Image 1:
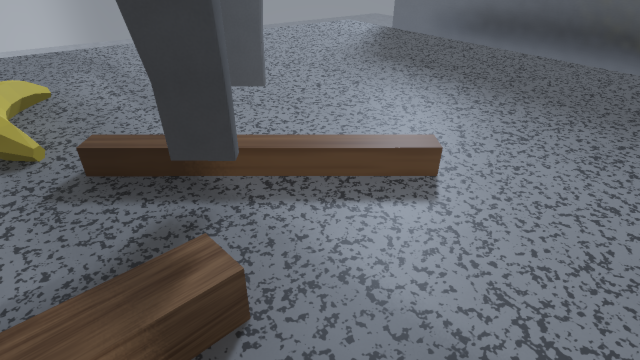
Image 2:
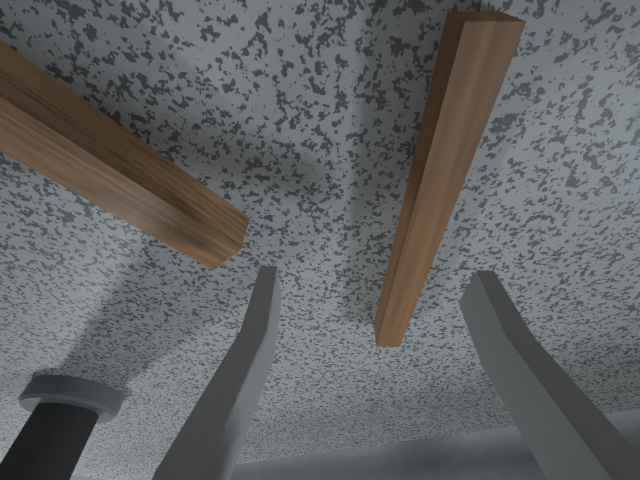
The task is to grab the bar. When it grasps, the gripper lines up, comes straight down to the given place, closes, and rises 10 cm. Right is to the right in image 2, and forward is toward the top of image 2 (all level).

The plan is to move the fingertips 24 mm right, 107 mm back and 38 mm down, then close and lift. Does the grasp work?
Yes.

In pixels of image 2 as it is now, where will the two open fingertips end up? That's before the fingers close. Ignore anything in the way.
[331, 332] and [432, 334]

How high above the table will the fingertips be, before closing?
3 mm

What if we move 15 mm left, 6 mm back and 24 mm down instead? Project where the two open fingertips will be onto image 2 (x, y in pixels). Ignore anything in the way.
[255, 249] and [414, 253]

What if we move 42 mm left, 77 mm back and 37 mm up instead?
[200, 438] and [351, 442]

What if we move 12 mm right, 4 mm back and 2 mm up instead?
[310, 293] and [495, 297]

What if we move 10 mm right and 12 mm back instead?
[306, 301] and [482, 305]
